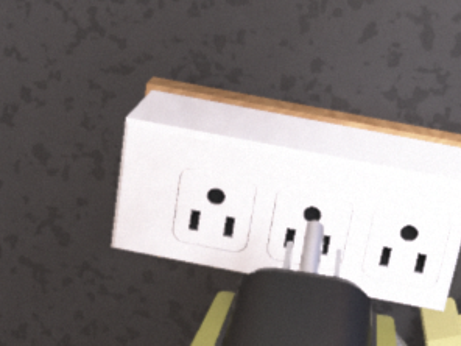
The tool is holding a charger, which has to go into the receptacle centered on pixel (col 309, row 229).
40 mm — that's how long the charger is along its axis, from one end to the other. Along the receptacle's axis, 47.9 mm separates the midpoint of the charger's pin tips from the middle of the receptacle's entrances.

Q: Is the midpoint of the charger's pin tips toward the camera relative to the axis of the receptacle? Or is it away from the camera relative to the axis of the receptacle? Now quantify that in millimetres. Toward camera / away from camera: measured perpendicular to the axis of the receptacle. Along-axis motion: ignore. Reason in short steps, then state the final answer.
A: Tip at (314, 239), receptacle at (309, 229)
Gap along the axis ≈ 47.9 mm
Pushed straight in, it lands at (323, 144)
Its miss has a component of 85.6 px toward the camera
Scale that way ≈ 2.59 px/mm
Offset = 85.6 / 2.59 = 33.1 mm
Final answer: 33.1 mm toward

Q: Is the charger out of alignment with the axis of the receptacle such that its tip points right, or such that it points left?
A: right

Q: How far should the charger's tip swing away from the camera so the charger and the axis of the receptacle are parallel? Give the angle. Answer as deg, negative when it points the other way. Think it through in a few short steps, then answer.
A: Tip at (314, 239)
20 mm back along its center line: (302, 324)
If it were straight, that would be at (309, 302)
The difference has a component of 27.7 px away from the camera
At about 3.94 px/mm, that's 27.7 / 3.94 = 7.0 mm
Its rear end leans asin(7.0 / 20) = 20° that way, so its tip points toward the camera
Final answer: 20

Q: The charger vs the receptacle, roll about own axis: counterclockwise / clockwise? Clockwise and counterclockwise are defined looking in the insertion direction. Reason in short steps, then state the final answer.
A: Across its tip, its midline runs from (287, 235) to (342, 243)
Matched to the receptacle, that would run from (287, 233) to (342, 245)
So it's rolled about 6° counterclockwise
Final answer: counterclockwise

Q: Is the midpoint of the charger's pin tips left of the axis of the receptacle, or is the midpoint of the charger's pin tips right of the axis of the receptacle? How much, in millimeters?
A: 1.9 mm right
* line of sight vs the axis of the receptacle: 37°
